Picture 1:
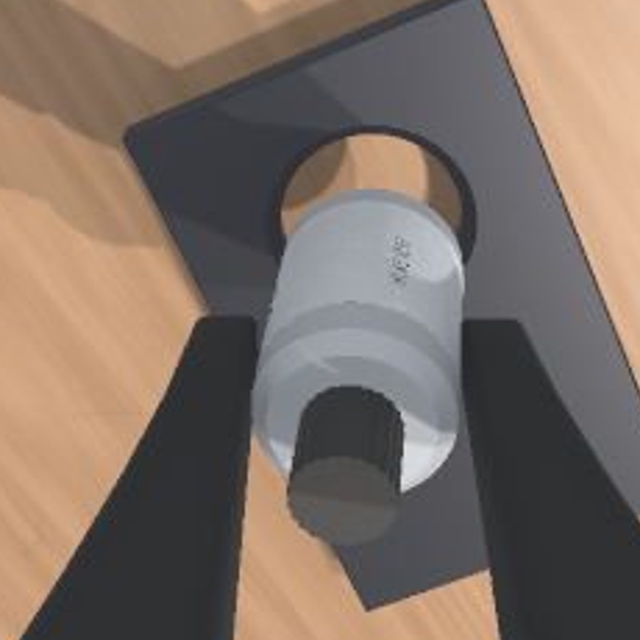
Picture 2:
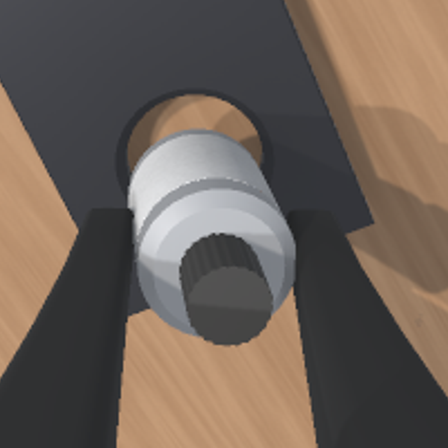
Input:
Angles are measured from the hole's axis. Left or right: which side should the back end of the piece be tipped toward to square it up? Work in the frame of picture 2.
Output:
Left
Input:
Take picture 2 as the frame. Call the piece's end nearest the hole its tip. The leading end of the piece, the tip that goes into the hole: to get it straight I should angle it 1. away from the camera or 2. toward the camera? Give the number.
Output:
2
